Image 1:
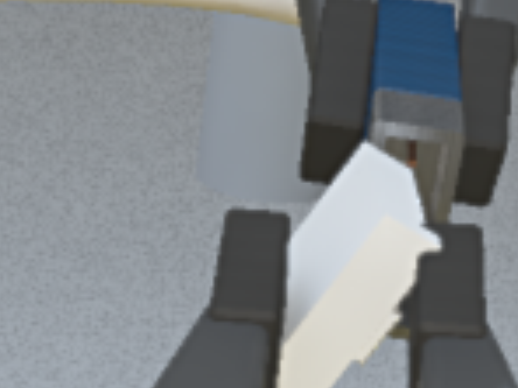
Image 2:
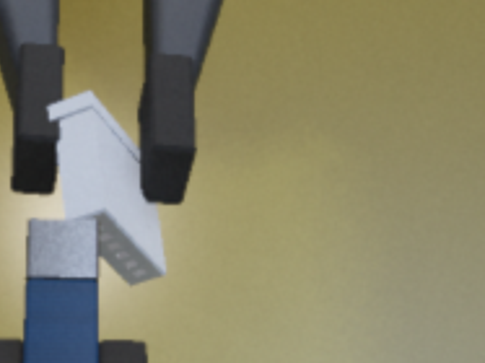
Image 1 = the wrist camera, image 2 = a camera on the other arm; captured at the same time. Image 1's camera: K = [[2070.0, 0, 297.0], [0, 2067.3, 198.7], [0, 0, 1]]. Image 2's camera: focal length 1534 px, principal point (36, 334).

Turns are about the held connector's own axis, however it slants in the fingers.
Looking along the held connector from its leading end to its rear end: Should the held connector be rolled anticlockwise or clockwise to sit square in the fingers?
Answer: clockwise
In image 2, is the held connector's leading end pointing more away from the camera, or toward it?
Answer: toward
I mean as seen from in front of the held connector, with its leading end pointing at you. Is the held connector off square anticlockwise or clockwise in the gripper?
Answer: anticlockwise
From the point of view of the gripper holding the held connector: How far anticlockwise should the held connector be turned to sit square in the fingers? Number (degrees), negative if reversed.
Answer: +32
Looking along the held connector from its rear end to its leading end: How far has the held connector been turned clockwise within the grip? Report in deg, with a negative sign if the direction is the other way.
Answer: +32
